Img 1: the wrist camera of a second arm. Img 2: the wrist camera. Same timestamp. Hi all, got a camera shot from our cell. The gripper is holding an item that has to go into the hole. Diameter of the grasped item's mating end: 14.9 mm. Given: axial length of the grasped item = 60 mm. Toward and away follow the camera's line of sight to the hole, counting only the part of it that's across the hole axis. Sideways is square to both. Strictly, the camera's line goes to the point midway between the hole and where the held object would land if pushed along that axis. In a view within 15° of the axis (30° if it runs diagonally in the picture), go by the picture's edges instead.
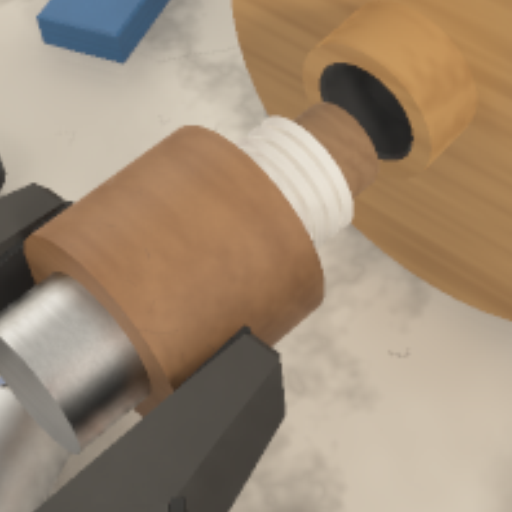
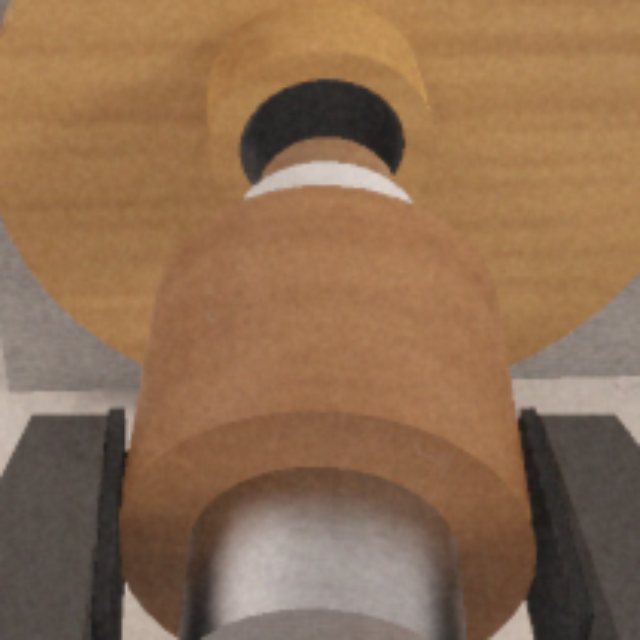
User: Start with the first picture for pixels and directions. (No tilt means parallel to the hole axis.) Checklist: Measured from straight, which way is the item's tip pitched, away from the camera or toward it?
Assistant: The tip is pitched 3° toward the camera.
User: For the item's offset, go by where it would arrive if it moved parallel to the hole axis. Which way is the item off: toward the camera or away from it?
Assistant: Away from the camera, 1.5 mm.
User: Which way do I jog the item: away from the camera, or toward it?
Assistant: toward
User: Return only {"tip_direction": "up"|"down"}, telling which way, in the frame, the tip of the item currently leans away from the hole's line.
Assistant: {"tip_direction": "down"}
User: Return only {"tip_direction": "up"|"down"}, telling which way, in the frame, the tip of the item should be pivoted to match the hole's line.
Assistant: {"tip_direction": "up"}
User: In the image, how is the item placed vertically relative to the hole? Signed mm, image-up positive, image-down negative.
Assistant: -1.1 mm
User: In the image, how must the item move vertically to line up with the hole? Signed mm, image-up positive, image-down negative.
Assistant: +1.1 mm
